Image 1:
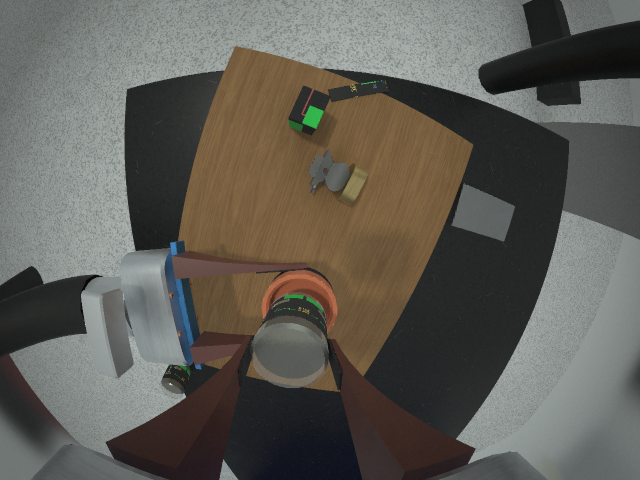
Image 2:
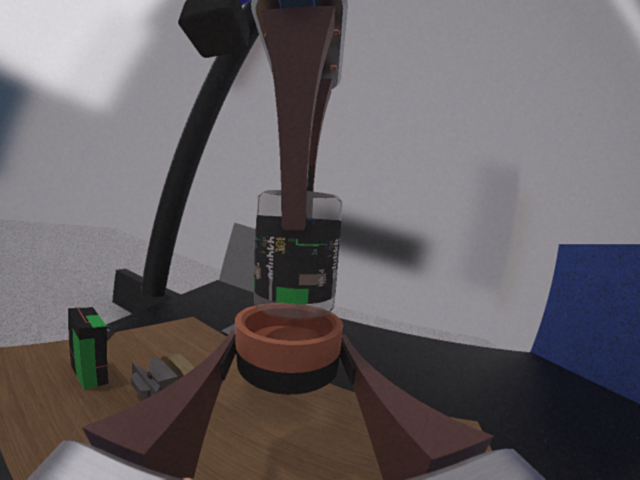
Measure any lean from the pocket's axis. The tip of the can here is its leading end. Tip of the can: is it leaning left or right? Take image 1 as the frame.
Right.
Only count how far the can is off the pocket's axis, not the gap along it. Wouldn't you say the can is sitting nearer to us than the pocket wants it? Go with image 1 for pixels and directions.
No
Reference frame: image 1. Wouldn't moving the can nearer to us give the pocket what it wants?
Yes
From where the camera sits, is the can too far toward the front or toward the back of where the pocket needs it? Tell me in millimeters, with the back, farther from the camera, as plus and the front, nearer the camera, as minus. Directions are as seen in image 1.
+2.5 mm
